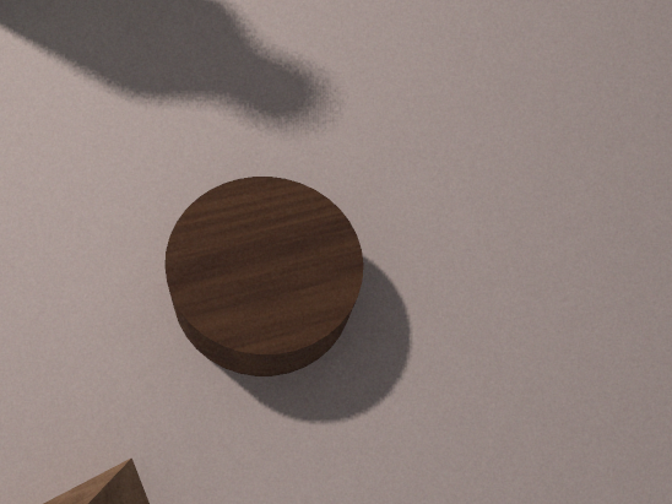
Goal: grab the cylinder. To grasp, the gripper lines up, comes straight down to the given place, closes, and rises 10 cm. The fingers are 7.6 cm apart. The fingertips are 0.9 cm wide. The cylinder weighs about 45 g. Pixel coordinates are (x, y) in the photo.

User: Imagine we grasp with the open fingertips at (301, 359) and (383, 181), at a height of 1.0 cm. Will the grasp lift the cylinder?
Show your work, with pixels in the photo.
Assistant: Way in: a finger hits the cylinder at (291, 341).
Answer: No.
